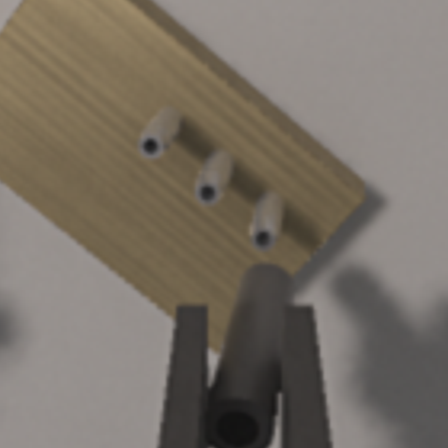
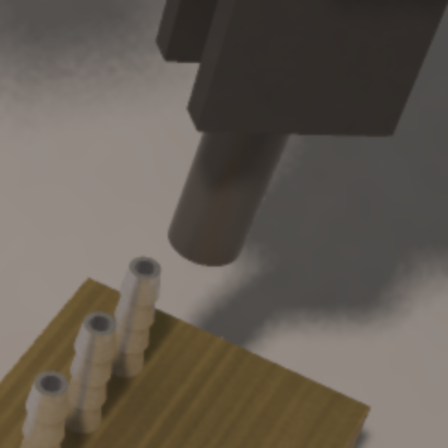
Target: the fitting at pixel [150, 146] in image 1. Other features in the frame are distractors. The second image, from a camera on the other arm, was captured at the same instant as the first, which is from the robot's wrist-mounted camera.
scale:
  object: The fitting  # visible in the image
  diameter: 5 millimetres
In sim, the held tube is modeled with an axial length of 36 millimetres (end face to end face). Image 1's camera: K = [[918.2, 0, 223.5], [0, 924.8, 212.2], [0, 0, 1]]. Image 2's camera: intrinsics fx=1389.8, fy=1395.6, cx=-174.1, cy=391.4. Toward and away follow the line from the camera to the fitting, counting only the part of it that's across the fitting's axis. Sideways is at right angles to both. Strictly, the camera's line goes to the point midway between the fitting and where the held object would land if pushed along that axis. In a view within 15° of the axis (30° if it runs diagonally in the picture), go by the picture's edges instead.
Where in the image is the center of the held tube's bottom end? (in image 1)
[266, 287]
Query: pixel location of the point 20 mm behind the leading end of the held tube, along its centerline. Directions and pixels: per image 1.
[252, 356]
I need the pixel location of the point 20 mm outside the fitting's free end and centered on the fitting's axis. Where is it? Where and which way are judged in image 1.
[122, 184]
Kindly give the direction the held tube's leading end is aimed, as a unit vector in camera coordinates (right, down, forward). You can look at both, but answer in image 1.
[0.14, -0.39, 0.91]
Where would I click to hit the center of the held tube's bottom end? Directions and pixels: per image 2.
[204, 241]
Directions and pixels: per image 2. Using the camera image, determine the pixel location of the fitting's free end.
[51, 383]
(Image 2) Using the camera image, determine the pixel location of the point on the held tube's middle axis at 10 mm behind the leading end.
[228, 179]
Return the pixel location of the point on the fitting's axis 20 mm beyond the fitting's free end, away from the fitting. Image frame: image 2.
[72, 254]
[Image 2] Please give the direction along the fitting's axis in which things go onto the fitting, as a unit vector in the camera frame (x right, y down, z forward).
[0.01, 0.65, 0.76]
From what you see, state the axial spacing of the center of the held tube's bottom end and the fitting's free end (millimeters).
3
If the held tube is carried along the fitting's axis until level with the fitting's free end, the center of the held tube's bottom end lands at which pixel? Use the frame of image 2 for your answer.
[199, 259]
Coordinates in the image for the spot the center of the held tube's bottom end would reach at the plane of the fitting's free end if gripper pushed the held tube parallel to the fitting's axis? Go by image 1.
[268, 280]
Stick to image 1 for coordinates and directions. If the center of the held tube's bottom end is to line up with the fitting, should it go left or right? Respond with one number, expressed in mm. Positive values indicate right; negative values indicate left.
-25
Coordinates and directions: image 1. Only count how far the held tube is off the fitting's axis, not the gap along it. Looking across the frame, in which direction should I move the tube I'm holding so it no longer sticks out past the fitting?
To the left.
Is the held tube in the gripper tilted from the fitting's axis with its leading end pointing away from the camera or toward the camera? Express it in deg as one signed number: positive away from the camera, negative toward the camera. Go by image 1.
-5
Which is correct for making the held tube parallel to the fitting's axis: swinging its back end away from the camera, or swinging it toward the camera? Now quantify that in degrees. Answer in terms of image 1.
5 deg toward
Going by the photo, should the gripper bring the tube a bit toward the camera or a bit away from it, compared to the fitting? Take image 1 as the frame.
A bit toward the camera, 13 mm.
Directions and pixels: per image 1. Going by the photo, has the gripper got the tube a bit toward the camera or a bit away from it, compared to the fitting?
A bit away from the camera, 13 mm.
